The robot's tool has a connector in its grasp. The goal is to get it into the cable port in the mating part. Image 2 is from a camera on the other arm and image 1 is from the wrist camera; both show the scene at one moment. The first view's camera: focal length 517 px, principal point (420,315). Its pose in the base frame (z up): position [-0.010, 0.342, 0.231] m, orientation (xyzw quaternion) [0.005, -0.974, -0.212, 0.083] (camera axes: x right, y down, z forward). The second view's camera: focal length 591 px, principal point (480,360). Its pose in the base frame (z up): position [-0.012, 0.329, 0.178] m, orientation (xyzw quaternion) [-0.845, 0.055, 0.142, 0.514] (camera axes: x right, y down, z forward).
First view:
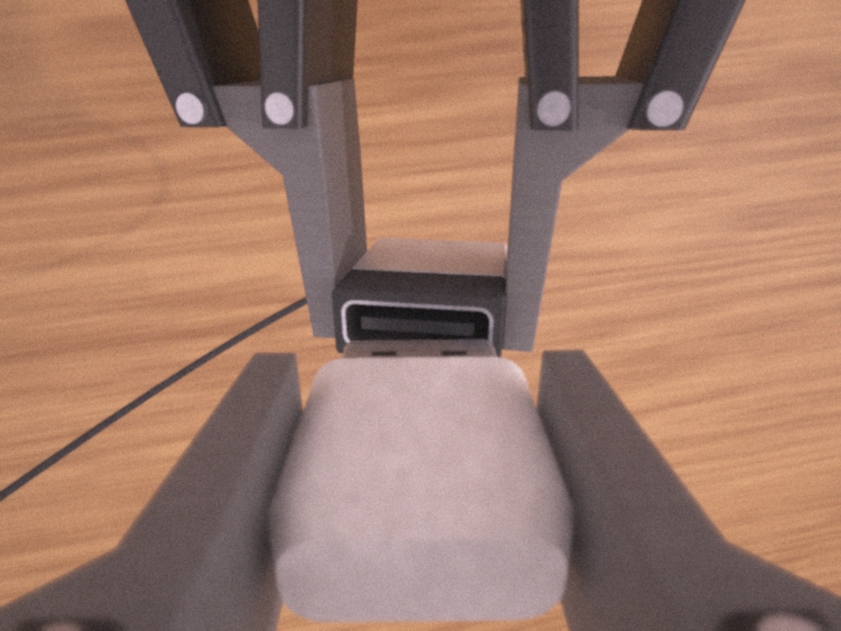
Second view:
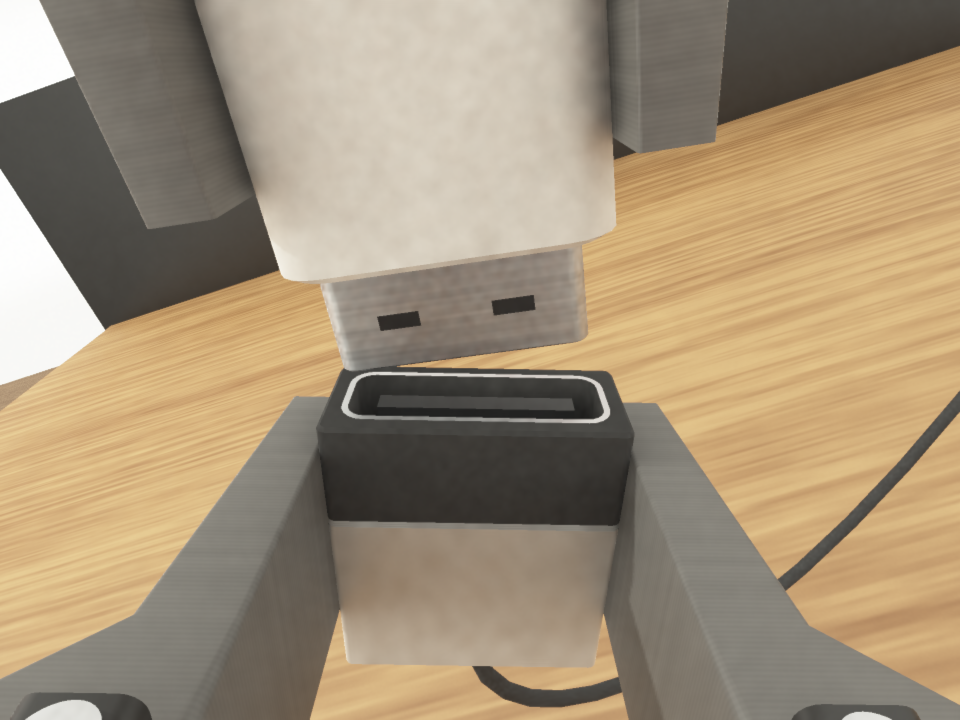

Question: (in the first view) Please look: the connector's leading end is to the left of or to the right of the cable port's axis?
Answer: Right
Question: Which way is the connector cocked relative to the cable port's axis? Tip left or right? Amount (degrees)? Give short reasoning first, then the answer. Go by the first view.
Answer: Tip at (419,359)
30 mm back along its center line: (420,479)
If it were straight, that would be at (379,475)
The difference has a component of 39.6 px right
At about 8.08 px/mm, that's 39.6 / 8.08 = 4.9 mm
Its back end leans asin(4.9 / 30) = 9° that way, so its tip points left
=> Left, 9 degrees
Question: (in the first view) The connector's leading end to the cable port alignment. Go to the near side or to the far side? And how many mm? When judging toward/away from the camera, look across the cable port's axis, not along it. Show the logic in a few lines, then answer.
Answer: The first view: tip at (419,359), cable port at (415,328)
The second view: tip at (465,341), cable port at (476,396)
Let g be the gap along the axis, d the offset away from the first view's camera, and s the offset to the right in the first view
s ≈ 2.5 mm
In the first view it looks 4.9 mm out along the axis: 0.46 g + 0.89 d - 0.03 s = 4.9
In the second view it looks 5.9 mm out along the axis: 0.85 g + 0.5 d + 0.16 s = 5.9
Solving: g = 4.6 mm, d = 3.2 mm
=> Near side, 3.2 mm
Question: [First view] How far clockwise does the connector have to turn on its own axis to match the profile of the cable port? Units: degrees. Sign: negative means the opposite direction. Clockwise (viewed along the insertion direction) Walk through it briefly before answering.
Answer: Across its tip, its midline runs from (345,360) to (492,359)
Matched to the cable port, that would run from (345,360) to (492,359)
So it's rolled about 0°
=> 0
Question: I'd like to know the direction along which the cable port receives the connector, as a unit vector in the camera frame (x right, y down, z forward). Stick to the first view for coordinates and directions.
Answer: [0.16, -0.40, 0.90]
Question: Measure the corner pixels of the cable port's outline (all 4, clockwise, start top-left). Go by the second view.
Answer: (359,374), (593,379), (607,420), (344,415)
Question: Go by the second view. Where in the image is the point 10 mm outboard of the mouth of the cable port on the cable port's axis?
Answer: (478,309)
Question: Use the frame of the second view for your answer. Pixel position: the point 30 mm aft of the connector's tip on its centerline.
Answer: (409,29)
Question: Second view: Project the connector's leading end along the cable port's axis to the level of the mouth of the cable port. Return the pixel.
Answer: (464,377)
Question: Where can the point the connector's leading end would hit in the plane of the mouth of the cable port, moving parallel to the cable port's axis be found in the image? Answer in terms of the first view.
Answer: (423,347)
